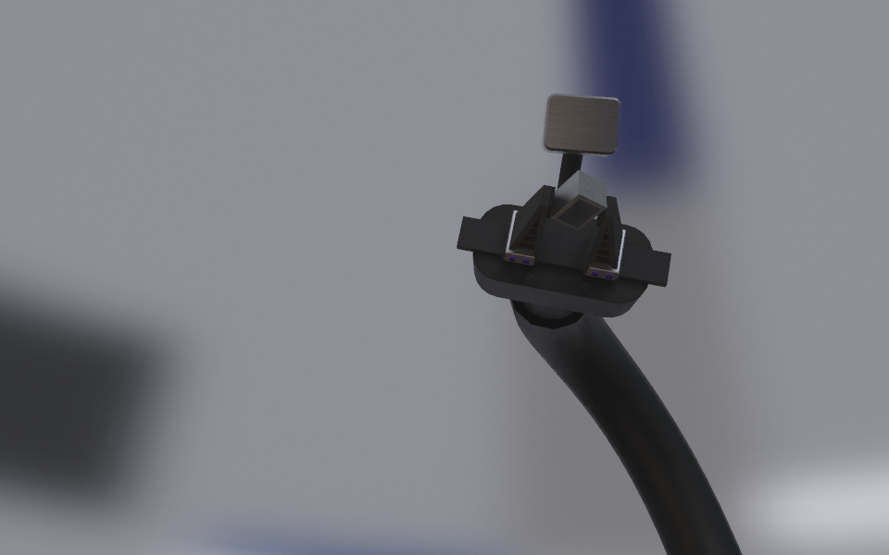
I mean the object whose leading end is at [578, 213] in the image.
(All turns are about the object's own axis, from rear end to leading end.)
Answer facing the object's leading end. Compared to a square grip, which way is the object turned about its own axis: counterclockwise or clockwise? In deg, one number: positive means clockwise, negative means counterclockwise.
29
